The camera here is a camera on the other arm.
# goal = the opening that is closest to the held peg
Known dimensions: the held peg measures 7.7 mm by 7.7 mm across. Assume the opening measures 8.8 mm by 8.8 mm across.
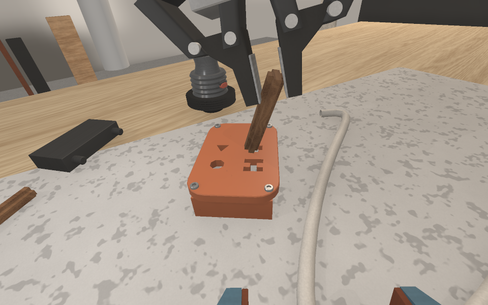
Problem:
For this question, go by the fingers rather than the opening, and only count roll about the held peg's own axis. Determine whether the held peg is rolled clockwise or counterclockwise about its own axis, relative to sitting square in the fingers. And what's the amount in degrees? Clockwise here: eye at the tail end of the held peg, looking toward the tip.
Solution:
Can't tell exactly from this view: probably between 12 degrees clockwise and 21 degrees counterclockwise. I'd look again from closer, or from another side.
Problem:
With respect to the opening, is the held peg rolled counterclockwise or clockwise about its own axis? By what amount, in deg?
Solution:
Hard to tell from this view: somewhere between 10 degrees clockwise and 24 degrees counterclockwise. I'd look again from closer, or from another side.
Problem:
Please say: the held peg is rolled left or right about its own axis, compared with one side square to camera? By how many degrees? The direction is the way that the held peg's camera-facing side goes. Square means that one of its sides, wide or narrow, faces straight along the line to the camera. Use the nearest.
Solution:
Hard to tell from this view: probably between 5 degrees right and 38 degrees right. I'd look again from closer, or from another side.
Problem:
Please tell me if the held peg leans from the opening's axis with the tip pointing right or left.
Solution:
Left
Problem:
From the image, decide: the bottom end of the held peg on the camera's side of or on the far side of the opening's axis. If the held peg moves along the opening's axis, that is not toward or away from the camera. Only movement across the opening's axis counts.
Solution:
Camera's side
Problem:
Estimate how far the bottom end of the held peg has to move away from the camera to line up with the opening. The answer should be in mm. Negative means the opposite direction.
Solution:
5.1
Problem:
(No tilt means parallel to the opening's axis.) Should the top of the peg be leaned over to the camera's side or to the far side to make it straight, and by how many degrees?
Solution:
To the far side, 16 degrees.
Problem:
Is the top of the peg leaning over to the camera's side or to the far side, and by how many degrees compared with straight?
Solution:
To the camera's side, 16 degrees.
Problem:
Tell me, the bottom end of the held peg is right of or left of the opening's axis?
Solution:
Left
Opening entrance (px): [255, 147]
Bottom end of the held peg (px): [250, 147]
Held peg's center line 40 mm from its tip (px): [270, 93]
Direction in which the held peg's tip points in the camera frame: [-0.20, 0.61, 0.77]
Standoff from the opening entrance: 3.3 mm
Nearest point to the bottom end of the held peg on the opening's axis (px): [254, 143]
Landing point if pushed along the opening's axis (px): [250, 152]
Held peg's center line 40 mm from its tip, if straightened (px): [248, 81]
